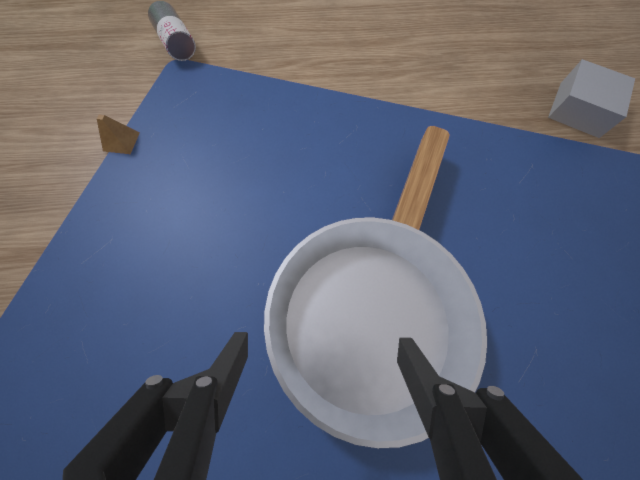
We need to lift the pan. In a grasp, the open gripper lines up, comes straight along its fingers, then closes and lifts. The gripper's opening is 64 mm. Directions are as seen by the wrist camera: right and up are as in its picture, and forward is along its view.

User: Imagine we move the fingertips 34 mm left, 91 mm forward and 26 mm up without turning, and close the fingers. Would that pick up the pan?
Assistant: No.

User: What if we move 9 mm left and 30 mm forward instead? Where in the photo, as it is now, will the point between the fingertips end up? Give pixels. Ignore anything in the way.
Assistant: (306, 327)

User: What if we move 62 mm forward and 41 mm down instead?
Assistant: (322, 376)

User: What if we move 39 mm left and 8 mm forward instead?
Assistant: (236, 341)

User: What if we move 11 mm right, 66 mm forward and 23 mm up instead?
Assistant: (339, 275)
